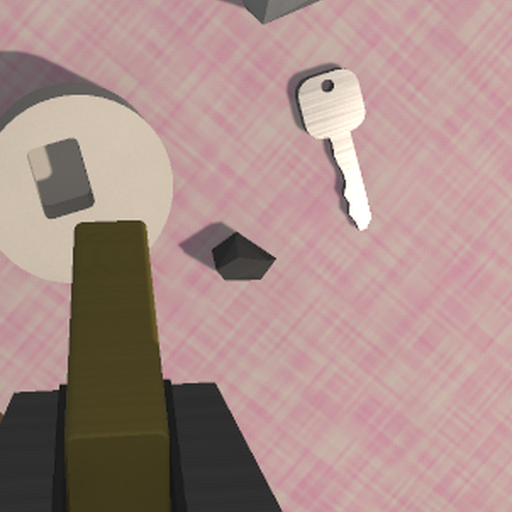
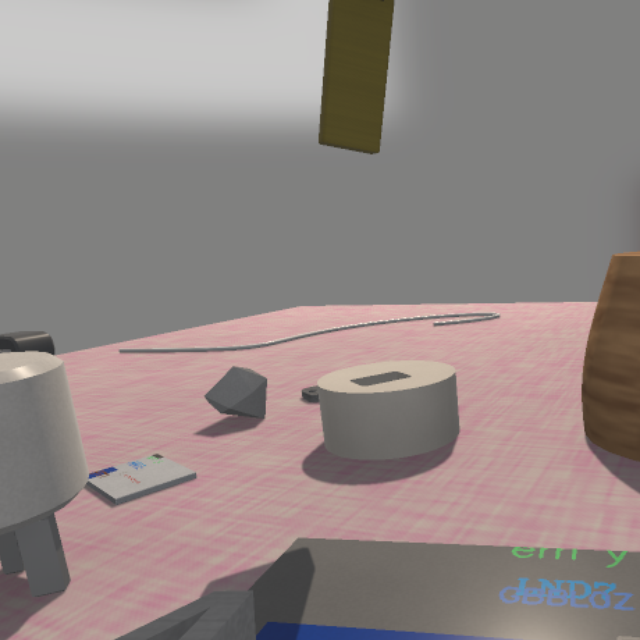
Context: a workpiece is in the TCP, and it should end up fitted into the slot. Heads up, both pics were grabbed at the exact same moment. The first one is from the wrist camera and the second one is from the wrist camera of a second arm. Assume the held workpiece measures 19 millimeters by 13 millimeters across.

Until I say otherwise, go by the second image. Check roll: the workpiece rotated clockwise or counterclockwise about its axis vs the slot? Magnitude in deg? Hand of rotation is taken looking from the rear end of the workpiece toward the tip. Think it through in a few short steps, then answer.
Across its tip, its midline runs from (319, 142) to (376, 153)
Matched to the slot, that would run from (321, 142) to (374, 153)
So it's rolled about 13° clockwise
=> Clockwise, 13 deg
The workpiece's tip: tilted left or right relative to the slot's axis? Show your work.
Tip at (348, 148)
30 mm back along its center line: (357, 52)
If it were straight, that would be at (338, 51)
The difference has a component of 18.4 px right
At about 3.11 px/mm, that's 18.4 / 3.11 = 5.9 mm
Its rear end leans asin(5.9 / 30) = 11° that way, so its tip points left
=> Left
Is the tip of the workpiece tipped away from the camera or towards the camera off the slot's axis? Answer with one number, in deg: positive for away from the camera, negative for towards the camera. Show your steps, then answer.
If it were straight, the workpiece would be seen about 98° from end-on
It's seen about 94° from end-on
Its rear end leans 98 - 94 = 4° towards the camera, so its tip points away from the camera
=> 4
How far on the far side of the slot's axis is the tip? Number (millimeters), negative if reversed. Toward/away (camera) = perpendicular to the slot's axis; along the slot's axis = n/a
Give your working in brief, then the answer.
The second image: tip at (348, 148), slot at (380, 378)
The first image: tip at (111, 266), slot at (61, 178)
Let g be the gap along the axis, d the offset away from the second image's camera, and s the offset to the right in the second image
s ≈ -2.9 mm
In the second image it looks 79.0 mm out along the axis: 0.98 g + 0.22 d = 79.0
In the first image it looks 4.9 mm across the axis (right is positive): 0.93 d - 0.37 s = 4.9
Solving: g = 79.7 mm, d = 4.1 mm
=> 4.1
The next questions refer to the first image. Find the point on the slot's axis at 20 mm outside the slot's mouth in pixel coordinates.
(66, 197)
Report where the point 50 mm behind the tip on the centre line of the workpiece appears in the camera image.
(117, 450)
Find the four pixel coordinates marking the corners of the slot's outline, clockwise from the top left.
(25, 151), (76, 136), (96, 205), (46, 221)
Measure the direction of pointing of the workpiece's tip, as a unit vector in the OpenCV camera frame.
[-0.08, -0.34, 0.94]
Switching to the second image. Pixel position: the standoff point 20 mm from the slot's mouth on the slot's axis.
(375, 324)
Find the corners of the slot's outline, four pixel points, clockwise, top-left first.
(347, 380), (396, 370), (413, 376), (363, 386)
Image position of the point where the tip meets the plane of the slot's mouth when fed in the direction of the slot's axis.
(372, 376)
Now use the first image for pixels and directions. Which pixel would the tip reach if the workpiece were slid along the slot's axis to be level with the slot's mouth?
(78, 169)
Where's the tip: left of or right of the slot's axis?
Right
